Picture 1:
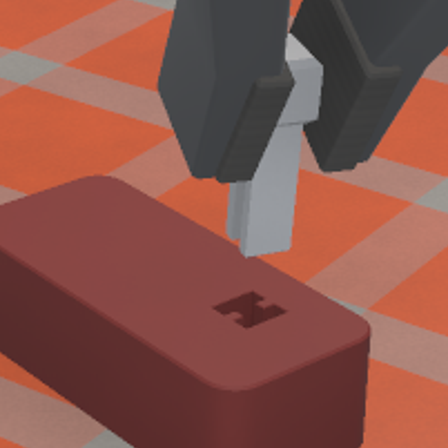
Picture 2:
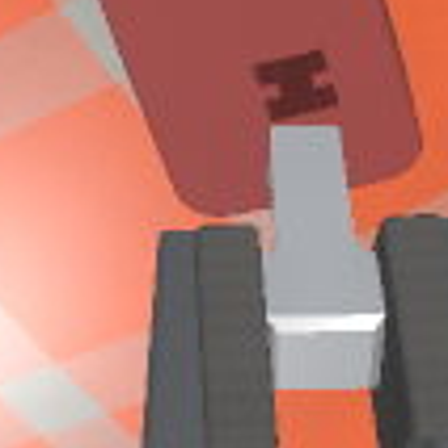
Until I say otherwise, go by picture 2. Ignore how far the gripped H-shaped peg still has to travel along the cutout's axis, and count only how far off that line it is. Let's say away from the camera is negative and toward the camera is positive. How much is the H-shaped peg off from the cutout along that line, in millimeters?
-1.2 mm
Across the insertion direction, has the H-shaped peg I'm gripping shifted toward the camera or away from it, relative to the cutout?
It has shifted away from the camera.
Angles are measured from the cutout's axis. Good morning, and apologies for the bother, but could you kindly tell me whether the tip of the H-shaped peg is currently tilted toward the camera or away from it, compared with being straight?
Toward
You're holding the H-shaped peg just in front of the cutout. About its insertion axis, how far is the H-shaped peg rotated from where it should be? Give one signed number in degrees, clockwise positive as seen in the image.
+17°
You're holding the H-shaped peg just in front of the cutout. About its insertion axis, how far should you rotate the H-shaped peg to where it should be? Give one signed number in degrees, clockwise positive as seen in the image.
-17°
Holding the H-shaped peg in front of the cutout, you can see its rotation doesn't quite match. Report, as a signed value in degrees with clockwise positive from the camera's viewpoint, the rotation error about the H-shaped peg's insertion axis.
+17 degrees
